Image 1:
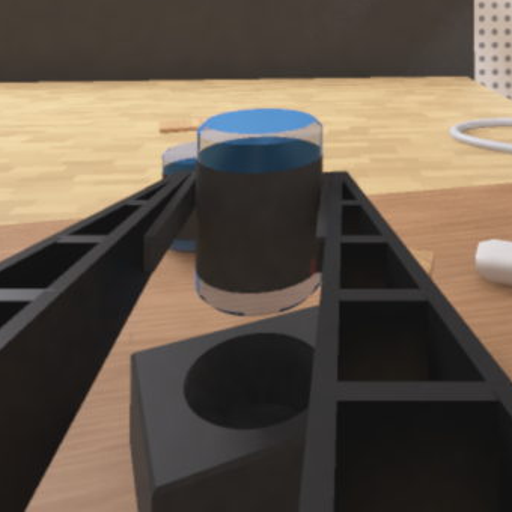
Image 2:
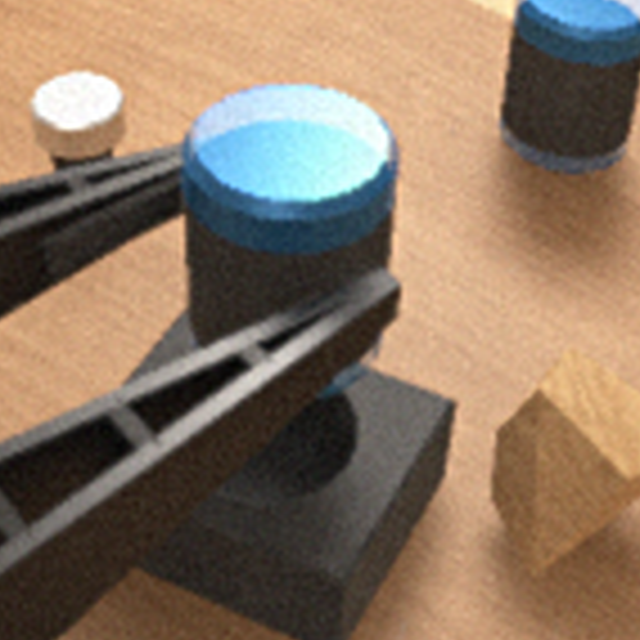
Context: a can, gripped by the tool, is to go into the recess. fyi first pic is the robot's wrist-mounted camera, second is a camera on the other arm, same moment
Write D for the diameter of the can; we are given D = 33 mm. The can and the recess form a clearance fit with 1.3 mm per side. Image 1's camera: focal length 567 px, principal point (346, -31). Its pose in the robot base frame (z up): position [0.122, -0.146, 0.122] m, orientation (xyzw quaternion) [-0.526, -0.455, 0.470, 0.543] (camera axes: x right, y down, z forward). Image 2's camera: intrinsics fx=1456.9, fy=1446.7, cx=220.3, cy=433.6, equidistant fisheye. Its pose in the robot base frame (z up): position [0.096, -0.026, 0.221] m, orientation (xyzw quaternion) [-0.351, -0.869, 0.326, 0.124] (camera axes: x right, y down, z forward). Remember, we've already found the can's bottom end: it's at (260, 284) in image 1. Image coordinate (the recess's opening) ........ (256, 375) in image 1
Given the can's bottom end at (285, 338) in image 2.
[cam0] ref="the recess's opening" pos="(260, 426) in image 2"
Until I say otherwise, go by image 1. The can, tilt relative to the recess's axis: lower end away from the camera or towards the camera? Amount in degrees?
0°

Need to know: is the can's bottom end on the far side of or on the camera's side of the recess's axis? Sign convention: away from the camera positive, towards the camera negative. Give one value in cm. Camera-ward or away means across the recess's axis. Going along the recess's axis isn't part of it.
0.5

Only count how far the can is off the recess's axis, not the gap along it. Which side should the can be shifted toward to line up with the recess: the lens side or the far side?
the lens side

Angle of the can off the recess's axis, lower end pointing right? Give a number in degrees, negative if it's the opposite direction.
0
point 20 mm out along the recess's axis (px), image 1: (256, 294)
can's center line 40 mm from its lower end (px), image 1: (260, 131)
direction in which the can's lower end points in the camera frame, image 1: [0.00, 1.00, -0.03]
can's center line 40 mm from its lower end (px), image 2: (290, 154)
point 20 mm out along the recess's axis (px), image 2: (261, 349)
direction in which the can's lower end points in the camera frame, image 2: [0.01, 0.65, 0.76]
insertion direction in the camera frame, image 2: [0.01, 0.65, 0.76]
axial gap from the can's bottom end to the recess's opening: 2.0 cm
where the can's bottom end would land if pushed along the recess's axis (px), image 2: (283, 414)
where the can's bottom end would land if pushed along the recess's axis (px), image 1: (259, 361)
